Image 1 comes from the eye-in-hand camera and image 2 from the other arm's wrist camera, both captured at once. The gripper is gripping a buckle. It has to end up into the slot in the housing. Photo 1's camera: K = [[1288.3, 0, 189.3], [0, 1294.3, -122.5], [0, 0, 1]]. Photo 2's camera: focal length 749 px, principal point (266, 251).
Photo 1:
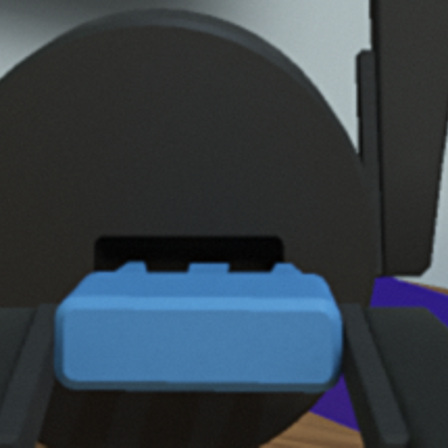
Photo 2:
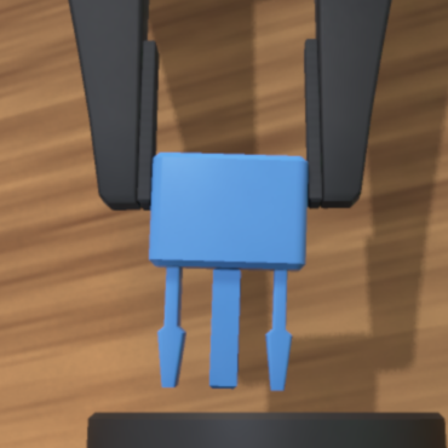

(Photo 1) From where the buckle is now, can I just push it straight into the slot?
No. Swing the buckle's back end 7° toward the bottom of the picture, pivoting on its leading end. Shift the buckle 3 mm to the left and 2 mm toward the top of the picture. Then slide it straight in.
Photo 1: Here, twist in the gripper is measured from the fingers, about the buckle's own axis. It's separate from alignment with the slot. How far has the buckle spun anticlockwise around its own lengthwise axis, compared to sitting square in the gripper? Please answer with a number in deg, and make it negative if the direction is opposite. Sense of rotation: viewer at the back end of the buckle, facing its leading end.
0
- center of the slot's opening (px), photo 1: (188, 261)
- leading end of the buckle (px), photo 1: (209, 285)
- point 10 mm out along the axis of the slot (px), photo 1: (187, 282)
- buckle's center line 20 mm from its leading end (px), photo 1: (204, 310)
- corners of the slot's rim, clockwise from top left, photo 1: (94, 235), (284, 235), (284, 287), (94, 287)
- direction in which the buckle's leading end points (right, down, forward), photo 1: [0.05, 0.17, 0.98]
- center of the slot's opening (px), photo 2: (238, 412)
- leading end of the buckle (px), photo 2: (223, 387)
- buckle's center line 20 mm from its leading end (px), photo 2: (227, 273)
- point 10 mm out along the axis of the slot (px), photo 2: (239, 353)
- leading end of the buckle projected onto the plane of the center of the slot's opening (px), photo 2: (223, 412)
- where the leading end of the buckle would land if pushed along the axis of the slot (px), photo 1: (209, 276)
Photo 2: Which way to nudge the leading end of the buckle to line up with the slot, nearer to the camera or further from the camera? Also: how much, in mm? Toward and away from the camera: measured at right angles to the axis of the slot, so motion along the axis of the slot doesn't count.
nearer, 2 mm
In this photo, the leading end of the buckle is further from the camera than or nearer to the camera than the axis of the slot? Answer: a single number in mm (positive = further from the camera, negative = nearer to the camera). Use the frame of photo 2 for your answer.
+2
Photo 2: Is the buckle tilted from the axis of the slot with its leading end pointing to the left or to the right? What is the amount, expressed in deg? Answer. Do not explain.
left, 1°
